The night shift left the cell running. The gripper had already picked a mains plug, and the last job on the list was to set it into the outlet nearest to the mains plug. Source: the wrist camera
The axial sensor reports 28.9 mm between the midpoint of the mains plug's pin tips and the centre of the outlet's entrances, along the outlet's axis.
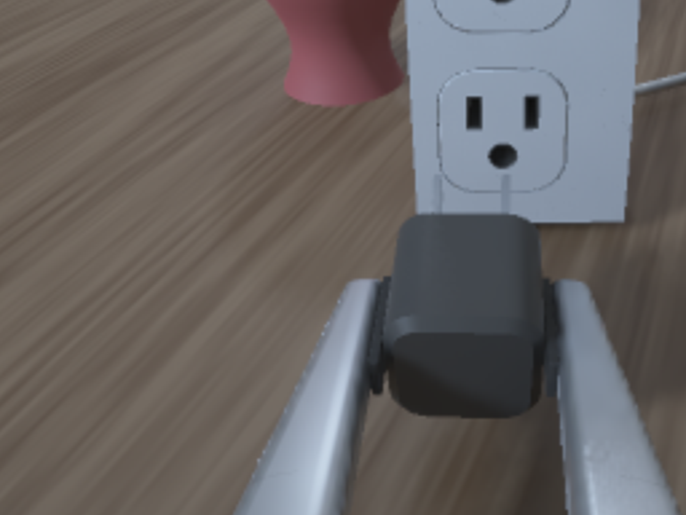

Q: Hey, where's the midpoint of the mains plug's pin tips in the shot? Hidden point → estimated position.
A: [472, 206]
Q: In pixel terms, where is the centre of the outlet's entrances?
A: [502, 133]
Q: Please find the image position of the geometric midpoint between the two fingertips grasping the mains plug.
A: [467, 293]
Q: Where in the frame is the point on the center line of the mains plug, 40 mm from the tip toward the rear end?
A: [464, 370]
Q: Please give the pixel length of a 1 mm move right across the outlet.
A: 4.4
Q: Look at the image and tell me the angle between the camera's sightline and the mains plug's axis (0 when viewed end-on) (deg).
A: 41 deg
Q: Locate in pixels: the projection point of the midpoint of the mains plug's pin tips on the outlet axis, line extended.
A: [505, 203]
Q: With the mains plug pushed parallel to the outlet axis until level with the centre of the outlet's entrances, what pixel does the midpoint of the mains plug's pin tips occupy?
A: [474, 136]
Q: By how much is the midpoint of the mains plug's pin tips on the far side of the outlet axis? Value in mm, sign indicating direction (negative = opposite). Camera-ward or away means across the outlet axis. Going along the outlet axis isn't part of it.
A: +0.7
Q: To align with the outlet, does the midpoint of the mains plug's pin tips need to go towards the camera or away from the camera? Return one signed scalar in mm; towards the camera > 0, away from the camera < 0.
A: +0.7
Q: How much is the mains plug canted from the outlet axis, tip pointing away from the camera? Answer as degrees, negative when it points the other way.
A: -8
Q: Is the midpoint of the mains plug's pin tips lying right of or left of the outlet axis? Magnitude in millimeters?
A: left, 6.3 mm
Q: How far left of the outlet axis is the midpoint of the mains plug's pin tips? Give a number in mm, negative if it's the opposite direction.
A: +6.3
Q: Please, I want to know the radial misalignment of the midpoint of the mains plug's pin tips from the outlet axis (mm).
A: 6.4 mm
